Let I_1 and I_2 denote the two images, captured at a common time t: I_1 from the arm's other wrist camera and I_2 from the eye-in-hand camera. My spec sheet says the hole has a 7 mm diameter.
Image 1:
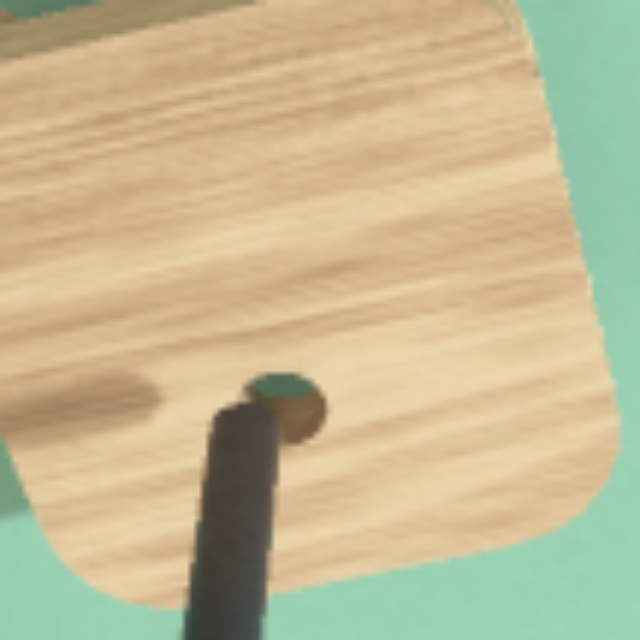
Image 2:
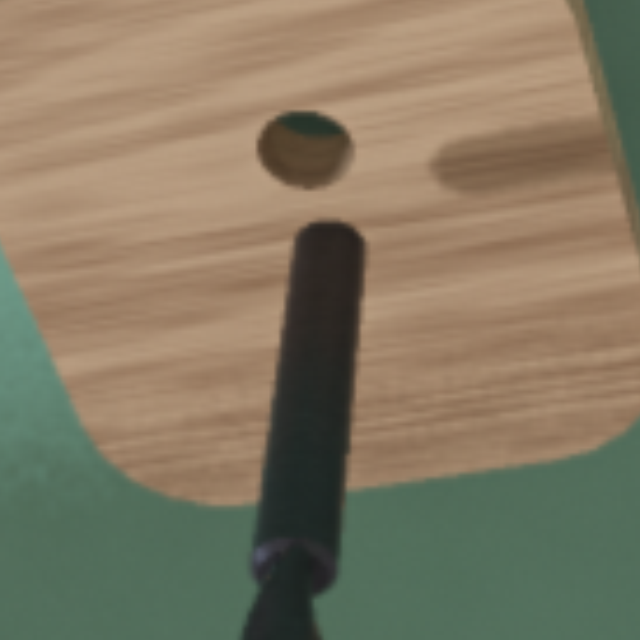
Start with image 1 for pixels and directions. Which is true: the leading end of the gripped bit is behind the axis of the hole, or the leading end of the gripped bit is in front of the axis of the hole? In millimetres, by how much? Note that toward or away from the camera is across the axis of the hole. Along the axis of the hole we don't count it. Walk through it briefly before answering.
Image 1: leading end at (246, 427), hole at (281, 409)
Image 2: leading end at (330, 244), hole at (305, 150)
Let g be the gap along the axis, d the offset away from image 1's camera, and s the offset to the right in image 1
s ≈ -2.5 mm
In image 1 it looks 1.4 mm out along the axis: 0.59 g + 0.81 d + 0.01 s = 1.4
In image 2 it looks 6.1 mm out along the axis: 0.61 g - 0.79 d + 0.09 s = 6.1
Solving: g = 6.5 mm, d = -3.0 mm
=> 3.0 mm in front
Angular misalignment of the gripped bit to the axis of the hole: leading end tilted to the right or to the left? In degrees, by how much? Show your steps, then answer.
Leading end at (246, 427)
10 mm back along its center line: (235, 517)
If it were straight, that would be at (240, 516)
The difference has a component of 4.5 px to the left
At about 14.72 px/mm, that's 4.5 / 14.72 = 0.3 mm
Its rear end leans asin(0.3 / 10) = 2° that way, so its leading end points to the right
=> 2 degrees right
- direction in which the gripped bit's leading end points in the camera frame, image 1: [0.01, -0.52, 0.85]
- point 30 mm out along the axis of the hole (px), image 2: (250, 449)
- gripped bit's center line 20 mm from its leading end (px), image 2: (307, 444)
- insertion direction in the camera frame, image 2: [0.04, -0.53, 0.85]
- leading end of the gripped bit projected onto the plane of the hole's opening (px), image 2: (339, 187)
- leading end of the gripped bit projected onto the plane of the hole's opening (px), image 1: (249, 375)
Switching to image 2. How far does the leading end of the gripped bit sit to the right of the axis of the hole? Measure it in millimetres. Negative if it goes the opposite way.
2.8
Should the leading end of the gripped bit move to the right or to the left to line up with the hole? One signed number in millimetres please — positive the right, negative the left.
-2.8
